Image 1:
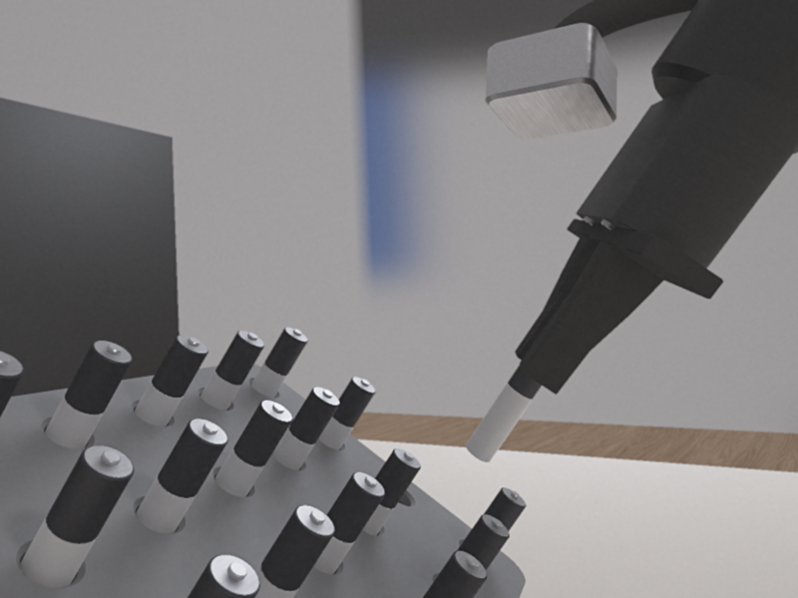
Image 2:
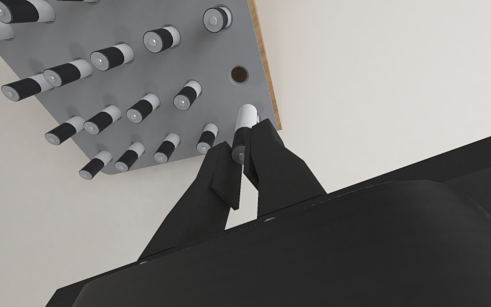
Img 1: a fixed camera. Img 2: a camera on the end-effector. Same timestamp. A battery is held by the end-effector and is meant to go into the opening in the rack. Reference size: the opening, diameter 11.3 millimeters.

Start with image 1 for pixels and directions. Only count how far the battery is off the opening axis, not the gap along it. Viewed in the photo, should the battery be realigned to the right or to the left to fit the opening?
Left

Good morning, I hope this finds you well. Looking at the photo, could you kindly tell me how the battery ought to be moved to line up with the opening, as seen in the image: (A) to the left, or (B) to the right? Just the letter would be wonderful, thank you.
A
